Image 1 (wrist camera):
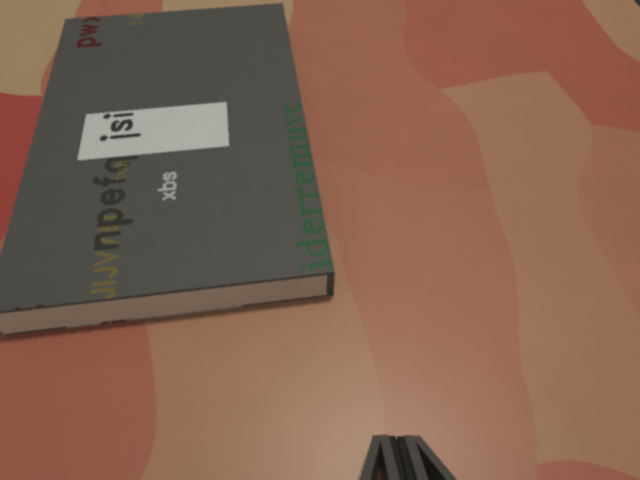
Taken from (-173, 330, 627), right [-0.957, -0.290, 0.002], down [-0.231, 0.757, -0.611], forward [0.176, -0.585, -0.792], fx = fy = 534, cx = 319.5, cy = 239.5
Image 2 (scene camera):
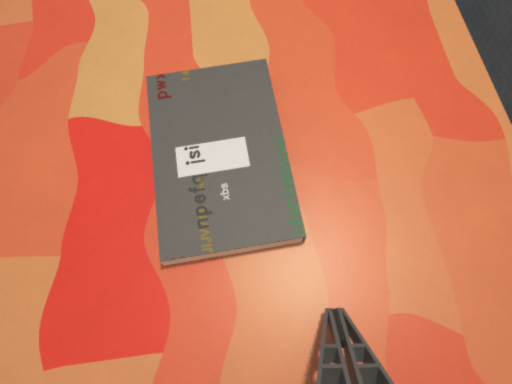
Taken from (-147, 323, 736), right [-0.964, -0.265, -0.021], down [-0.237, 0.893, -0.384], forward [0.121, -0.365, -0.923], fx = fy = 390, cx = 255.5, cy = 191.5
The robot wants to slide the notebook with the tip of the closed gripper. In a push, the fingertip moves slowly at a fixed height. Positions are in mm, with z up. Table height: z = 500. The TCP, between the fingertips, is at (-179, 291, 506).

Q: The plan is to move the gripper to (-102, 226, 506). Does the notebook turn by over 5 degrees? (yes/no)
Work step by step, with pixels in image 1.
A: The push goes from (395, 447) to (200, 174).
In image 1, it goes mostly up.
The center of mass is at (175, 132).
The push's line passes through the center of mass.
Pushing up, through the center of mass, slides it with almost no turn.
Answer: no
